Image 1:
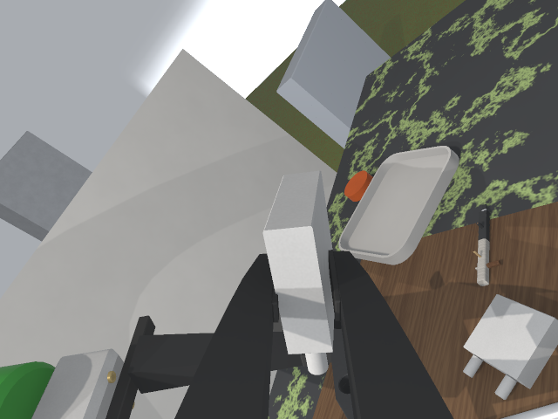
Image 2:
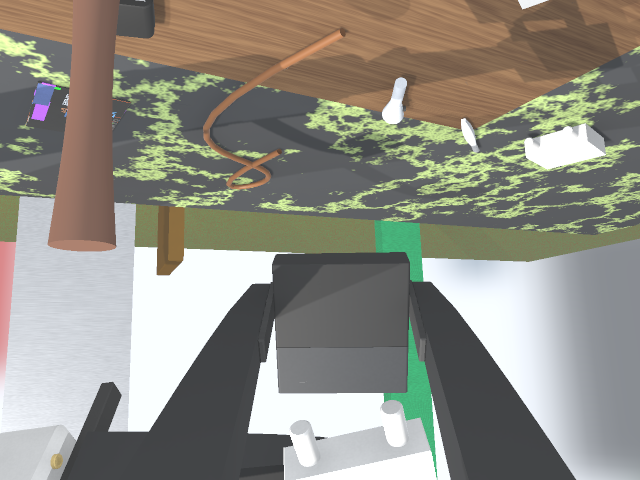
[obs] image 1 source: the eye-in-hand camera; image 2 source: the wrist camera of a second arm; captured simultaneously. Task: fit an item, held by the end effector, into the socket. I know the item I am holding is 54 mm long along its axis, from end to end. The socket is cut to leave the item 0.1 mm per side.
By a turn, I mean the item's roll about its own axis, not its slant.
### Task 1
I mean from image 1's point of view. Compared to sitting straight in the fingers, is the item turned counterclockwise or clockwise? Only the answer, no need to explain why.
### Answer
clockwise

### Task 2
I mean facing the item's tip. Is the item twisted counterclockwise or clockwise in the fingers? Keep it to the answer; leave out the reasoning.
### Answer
counterclockwise
